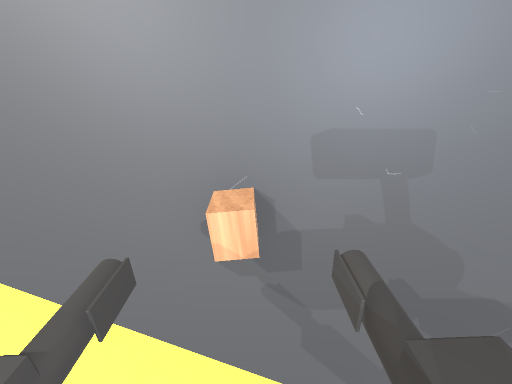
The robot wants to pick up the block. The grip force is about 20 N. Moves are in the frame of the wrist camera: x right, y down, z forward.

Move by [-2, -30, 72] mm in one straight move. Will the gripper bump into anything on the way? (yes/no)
yes

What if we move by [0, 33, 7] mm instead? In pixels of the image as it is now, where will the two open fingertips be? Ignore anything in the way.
[140, 339] and [328, 331]

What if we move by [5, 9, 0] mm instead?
[145, 290] and [345, 283]

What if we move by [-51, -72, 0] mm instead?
[12, 100] and [213, 93]

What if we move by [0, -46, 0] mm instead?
[133, 163] and [332, 156]
